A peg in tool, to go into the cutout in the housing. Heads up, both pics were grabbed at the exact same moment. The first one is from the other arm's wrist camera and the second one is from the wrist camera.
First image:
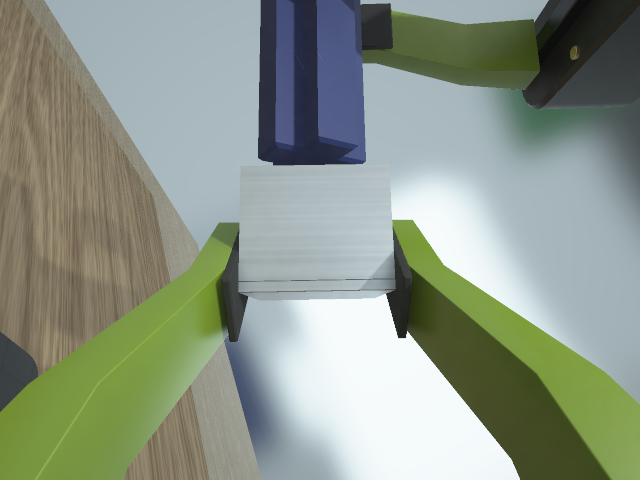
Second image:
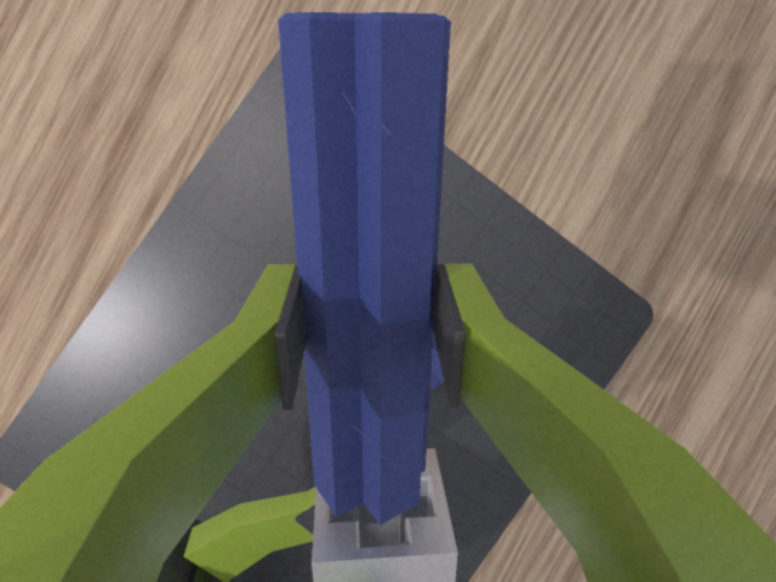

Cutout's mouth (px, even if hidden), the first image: (315, 187)
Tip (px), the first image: (312, 162)
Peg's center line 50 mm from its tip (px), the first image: (311, 32)
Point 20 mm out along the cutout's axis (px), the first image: (314, 133)
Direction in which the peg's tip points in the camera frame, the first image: [0.01, 0.98, -0.20]
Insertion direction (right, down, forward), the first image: [0.02, 0.98, -0.19]
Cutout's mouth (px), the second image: (380, 498)
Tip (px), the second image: (370, 480)
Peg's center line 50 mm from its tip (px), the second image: (369, 352)
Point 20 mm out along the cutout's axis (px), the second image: (380, 453)
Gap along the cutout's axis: 7.8 mm
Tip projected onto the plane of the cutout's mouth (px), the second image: (371, 497)
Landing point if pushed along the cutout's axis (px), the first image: (313, 185)
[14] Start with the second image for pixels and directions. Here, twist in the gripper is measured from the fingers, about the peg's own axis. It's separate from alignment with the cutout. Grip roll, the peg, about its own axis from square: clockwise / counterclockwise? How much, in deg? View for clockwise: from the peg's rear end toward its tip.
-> Counterclockwise, 32°
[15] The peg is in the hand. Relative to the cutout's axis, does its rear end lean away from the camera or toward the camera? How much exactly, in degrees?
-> 0°
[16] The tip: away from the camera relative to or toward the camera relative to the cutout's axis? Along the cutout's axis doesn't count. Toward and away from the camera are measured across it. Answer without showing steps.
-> Away
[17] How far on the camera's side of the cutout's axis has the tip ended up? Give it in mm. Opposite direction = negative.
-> -0.6
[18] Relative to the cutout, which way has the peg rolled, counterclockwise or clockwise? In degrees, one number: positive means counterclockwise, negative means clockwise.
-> +29
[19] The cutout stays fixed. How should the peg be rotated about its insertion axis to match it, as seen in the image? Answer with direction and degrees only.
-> clockwise 29 degrees
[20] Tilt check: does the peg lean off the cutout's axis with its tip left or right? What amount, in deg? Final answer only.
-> Left, 1°
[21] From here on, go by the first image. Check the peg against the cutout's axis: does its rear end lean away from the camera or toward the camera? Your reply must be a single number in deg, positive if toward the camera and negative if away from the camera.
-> -1
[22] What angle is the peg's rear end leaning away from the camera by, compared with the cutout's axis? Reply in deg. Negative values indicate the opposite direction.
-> +1
